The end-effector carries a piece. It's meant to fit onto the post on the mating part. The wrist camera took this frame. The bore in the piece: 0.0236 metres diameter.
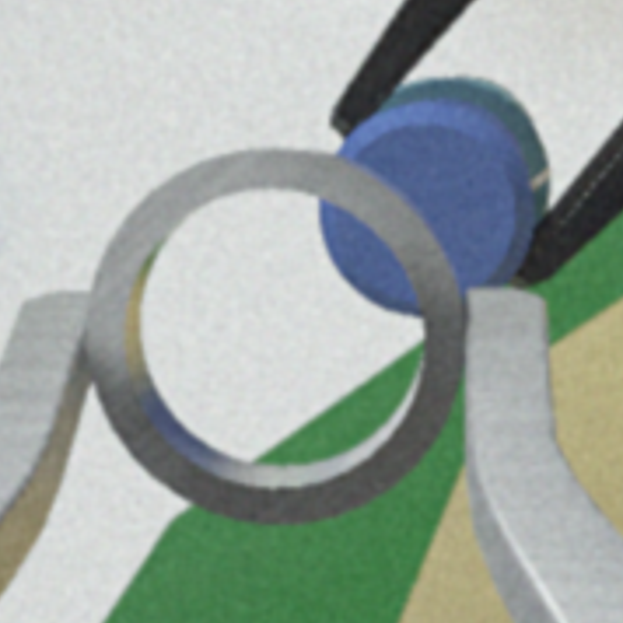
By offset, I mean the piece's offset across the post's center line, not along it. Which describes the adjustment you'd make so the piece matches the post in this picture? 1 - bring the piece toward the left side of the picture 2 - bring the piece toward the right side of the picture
2

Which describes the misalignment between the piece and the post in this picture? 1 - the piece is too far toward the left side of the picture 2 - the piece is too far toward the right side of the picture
1

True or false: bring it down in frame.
False

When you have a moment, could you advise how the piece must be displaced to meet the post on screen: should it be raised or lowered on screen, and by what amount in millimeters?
Raised, 6.3 mm

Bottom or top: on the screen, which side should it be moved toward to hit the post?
top
